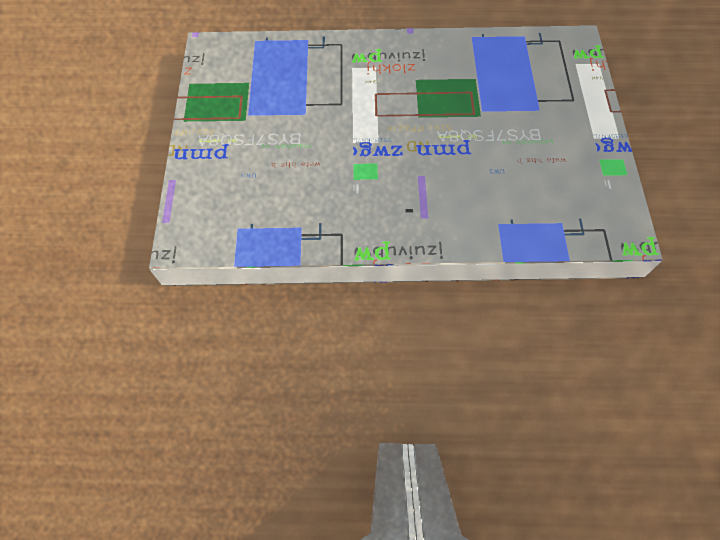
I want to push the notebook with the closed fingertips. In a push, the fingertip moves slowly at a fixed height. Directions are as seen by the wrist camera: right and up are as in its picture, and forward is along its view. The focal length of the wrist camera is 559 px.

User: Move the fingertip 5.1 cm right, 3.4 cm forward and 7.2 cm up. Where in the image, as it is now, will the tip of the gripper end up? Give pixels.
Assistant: (561, 189)

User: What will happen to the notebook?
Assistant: It slides, and turns counterclockwise by about 20° (seen from above).
